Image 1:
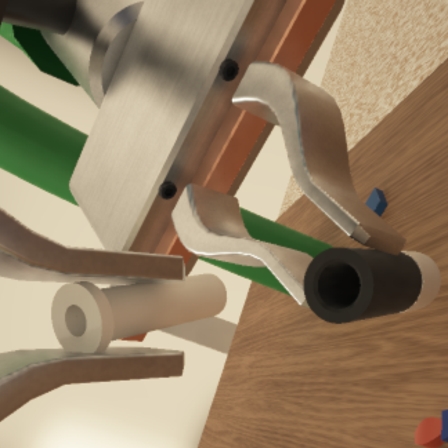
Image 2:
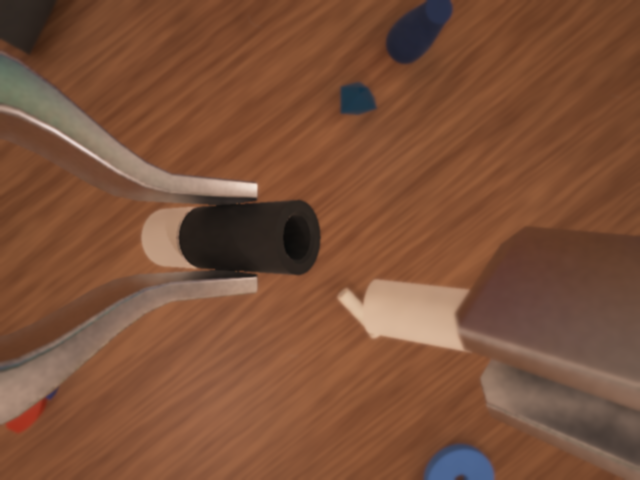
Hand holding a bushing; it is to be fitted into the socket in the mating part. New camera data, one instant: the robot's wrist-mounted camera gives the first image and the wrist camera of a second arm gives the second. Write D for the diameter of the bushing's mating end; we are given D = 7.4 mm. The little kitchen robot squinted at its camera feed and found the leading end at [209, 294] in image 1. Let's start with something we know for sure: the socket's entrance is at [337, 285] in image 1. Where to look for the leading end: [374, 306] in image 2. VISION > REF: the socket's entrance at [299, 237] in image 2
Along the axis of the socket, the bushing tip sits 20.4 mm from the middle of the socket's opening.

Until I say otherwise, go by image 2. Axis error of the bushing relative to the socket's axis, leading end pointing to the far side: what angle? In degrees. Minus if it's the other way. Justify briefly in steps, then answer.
If it were straight, the bushing would be seen about 64° from end-on
It's seen about 68° from end-on
Its back end leans 68 - 64 = 4° to the far side, so its leading end points to the near side
=> -4

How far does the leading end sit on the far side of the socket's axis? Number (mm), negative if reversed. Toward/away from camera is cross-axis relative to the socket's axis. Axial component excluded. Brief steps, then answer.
Image 2: leading end at [374, 306], socket at [299, 237]
Image 1: leading end at [209, 294], socket at [337, 285]
Let g be the gap along the axis, d the offset away from image 2's camera, and s the offset downward in image 2
s ≈ 10.3 mm
In image 2 it looks 10.2 mm out along the axis: 0.8 g + 0.59 d - 0.05 s = 10.2
In image 1 it looks 21.5 mm out along the axis: 0.44 g - 0.62 d + 0.66 s = 21.5
Solving: g = 20.3 mm, d = -9.3 mm
=> -9.3

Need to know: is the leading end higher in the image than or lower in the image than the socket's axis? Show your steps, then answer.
Leading end at [374, 306], socket at [299, 237]
Gap along the axis ≈ 20.4 mm
Pushed straight in, it lands at [263, 294]
Its miss has a component of 58.1 px toward the bottom of the picture
Scale that way ≈ 5.64 px/mm
Offset = 58.1 / 5.64 = 10.3 mm
=> Lower
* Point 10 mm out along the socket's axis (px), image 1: [311, 287]
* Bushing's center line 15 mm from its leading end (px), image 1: [148, 306]
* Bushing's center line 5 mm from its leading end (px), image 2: [409, 311]
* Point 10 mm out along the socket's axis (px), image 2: [346, 237]
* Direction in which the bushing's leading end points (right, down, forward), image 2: [-0.84, -0.05, 0.53]
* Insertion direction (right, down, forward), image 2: [-0.81, 0.00, 0.58]
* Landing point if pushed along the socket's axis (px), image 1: [273, 290]
